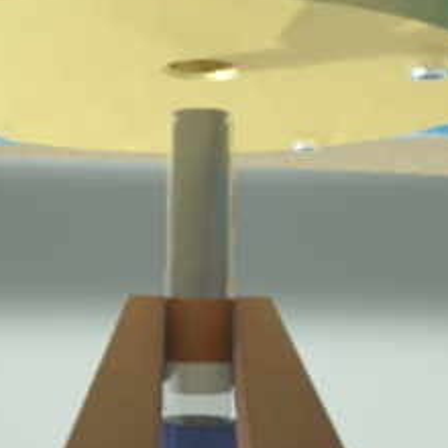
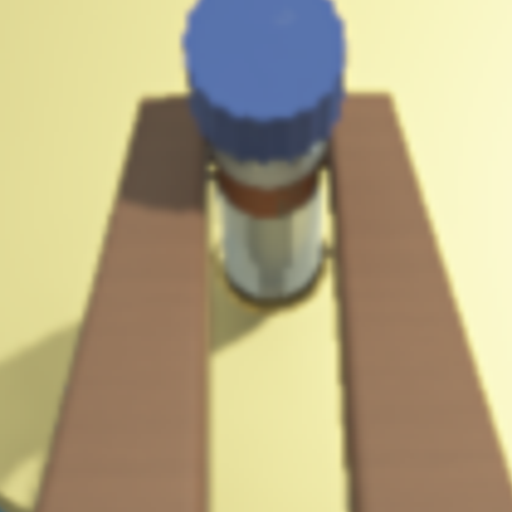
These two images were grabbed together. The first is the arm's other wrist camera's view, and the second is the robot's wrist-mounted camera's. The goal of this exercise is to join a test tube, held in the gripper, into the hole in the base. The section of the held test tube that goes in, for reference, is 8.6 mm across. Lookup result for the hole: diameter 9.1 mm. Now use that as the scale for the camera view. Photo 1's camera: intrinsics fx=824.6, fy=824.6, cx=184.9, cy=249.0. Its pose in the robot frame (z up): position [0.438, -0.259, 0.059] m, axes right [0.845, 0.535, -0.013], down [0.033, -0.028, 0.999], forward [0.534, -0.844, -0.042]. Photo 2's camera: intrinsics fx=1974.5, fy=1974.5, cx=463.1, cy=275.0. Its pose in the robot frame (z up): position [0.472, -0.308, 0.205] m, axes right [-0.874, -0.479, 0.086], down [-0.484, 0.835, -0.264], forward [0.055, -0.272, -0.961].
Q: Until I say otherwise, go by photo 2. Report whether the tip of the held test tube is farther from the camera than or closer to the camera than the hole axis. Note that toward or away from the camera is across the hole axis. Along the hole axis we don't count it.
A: closer

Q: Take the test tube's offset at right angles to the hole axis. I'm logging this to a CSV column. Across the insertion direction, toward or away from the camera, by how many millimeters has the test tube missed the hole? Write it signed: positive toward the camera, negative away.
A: 1.0
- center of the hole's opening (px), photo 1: [201, 70]
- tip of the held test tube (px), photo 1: [201, 113]
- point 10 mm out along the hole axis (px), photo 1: [200, 145]
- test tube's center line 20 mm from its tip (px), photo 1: [199, 266]
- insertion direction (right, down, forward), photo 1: [0.01, -1.00, 0.04]
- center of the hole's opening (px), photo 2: [271, 259]
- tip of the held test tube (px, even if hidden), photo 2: [271, 252]
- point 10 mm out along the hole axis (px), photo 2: [270, 228]
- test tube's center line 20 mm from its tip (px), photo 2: [269, 181]
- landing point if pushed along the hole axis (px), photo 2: [271, 270]
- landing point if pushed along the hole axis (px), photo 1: [201, 68]
